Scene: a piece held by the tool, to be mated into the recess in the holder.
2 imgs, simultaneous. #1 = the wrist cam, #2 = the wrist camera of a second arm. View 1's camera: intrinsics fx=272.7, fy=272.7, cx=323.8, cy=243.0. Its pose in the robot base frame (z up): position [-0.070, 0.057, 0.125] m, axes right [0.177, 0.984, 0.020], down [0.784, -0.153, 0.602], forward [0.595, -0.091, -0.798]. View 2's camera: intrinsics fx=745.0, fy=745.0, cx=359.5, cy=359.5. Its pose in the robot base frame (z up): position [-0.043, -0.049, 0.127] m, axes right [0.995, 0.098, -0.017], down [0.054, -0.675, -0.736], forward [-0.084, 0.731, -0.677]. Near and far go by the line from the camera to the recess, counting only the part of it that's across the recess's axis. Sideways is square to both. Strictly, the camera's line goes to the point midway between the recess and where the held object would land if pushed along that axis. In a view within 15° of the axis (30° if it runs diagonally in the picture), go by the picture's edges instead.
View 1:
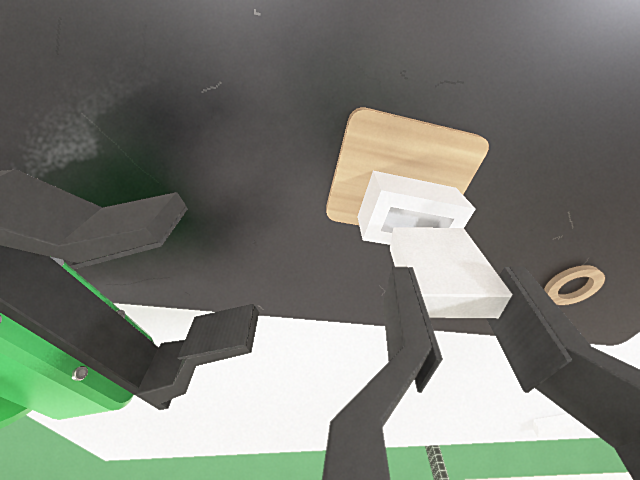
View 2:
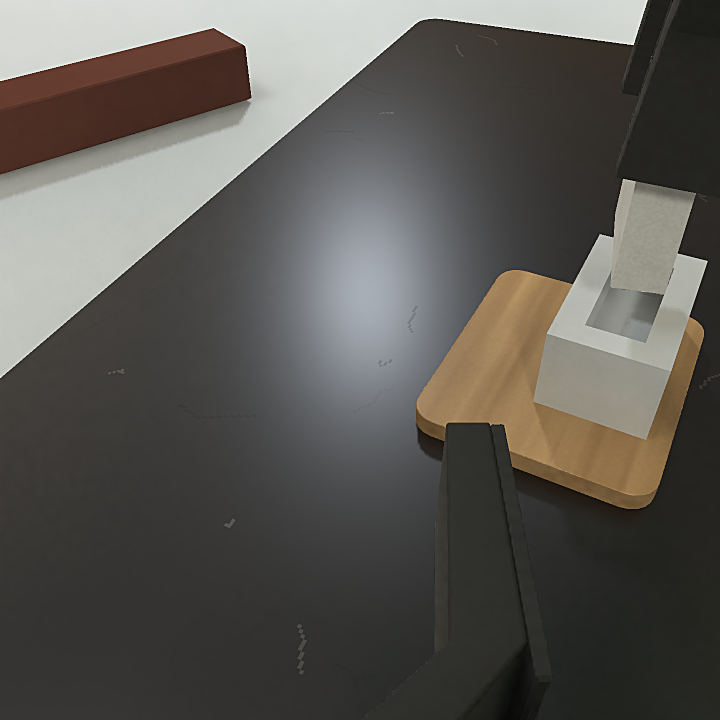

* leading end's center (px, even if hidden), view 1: [425, 237]
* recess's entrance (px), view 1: [417, 225]
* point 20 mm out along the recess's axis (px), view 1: [432, 253]
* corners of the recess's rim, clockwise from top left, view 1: [390, 206], [454, 218], [441, 241], [380, 231]
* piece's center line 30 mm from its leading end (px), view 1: [452, 292]
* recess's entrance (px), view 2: [631, 295]
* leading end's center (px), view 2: [637, 253]
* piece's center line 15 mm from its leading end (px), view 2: [654, 190]
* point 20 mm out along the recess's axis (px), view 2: [654, 216]
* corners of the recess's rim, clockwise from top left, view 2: [619, 253], [674, 268], [645, 343], [584, 325]
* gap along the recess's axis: 11.2 mm
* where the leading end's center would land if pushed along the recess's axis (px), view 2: [625, 295]
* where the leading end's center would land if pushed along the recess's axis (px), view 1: [416, 222]

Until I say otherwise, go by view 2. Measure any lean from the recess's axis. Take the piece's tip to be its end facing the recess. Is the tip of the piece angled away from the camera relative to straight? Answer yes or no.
yes

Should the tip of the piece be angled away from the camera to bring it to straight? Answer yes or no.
no

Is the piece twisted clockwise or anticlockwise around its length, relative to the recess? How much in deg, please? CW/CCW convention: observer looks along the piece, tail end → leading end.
anticlockwise, 12°

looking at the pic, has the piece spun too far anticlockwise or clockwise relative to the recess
anticlockwise
